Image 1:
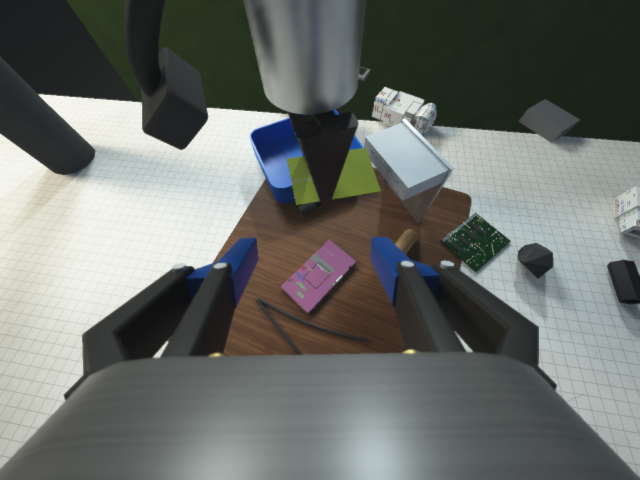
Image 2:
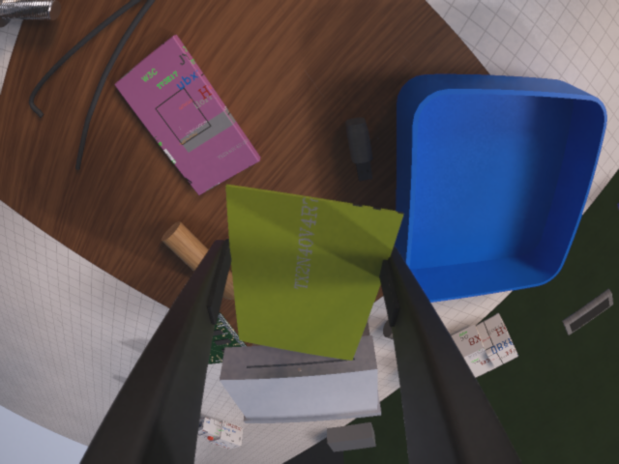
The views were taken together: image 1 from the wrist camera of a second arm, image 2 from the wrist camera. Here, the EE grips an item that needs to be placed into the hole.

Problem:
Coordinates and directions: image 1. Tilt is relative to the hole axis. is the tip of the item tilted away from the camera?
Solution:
no

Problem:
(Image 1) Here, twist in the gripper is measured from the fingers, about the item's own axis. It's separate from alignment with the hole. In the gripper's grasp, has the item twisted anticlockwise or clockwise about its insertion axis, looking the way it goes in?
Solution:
Clockwise

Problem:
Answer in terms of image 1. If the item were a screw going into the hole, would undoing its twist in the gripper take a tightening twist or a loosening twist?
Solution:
It would take a loosening twist of 8.5 degrees.

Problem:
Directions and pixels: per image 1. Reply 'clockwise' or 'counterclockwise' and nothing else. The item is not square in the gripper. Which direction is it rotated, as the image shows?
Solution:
clockwise

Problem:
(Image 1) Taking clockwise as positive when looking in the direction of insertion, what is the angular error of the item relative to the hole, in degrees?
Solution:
8.7°

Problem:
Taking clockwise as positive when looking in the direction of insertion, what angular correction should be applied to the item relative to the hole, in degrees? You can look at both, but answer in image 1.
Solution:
-8.7°

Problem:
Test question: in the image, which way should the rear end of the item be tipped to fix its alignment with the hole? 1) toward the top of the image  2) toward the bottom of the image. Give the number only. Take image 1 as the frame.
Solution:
2

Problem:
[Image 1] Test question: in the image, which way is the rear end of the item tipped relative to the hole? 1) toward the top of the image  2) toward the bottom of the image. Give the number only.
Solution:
1

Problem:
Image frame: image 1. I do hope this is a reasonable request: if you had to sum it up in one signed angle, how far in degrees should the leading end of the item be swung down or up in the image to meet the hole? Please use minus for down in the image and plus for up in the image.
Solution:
+13.4°
